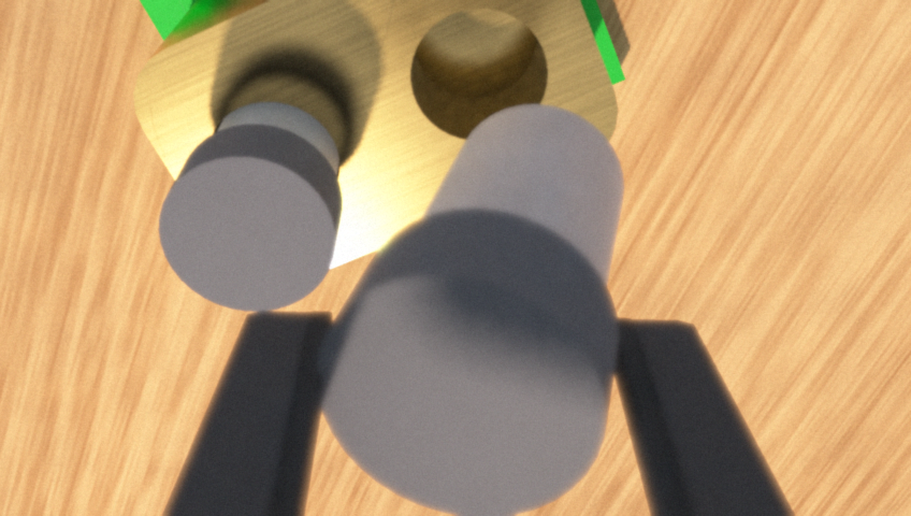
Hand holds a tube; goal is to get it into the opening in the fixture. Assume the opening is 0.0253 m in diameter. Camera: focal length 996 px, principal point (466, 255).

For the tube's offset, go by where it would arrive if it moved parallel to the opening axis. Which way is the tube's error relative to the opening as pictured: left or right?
Right

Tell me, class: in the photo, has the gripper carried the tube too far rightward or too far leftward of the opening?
It has carried it too far rightward.

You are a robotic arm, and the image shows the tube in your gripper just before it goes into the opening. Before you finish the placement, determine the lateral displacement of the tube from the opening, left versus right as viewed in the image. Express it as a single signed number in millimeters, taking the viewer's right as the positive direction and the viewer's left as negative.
+7 mm

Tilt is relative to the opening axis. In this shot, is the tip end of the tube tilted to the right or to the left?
It's tilted to the right.

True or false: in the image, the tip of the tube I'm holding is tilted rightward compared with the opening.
True

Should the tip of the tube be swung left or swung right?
It should be swung left.

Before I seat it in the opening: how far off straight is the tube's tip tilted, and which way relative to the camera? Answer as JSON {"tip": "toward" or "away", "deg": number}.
{"tip": "away", "deg": 2}

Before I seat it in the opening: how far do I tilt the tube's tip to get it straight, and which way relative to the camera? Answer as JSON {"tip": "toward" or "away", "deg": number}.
{"tip": "toward", "deg": 2}
